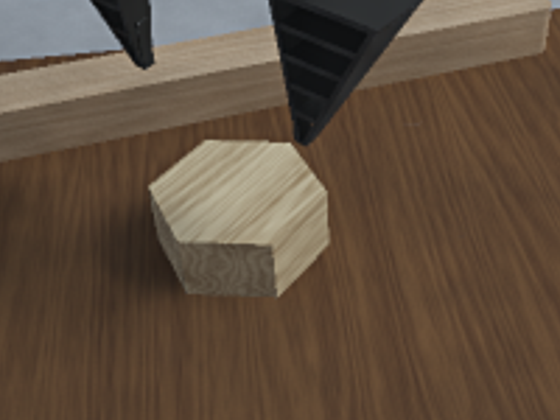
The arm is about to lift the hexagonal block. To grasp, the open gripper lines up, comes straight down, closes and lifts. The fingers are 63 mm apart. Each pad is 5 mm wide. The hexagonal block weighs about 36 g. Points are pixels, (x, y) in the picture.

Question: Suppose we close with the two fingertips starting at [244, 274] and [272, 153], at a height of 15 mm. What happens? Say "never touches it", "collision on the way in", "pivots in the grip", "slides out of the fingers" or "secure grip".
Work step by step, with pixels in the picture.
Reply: Way in: clear.
The fingers overlap it by 9 mm from their tips.
Width at the pads: 52 mm
Once gripped, the pads press on it head-on.
Weight: about 36 g
Center of mass: [240, 216], 7 mm horizontally from the middle of where it's gripped
The pads can hold that.
Answer: secure grip
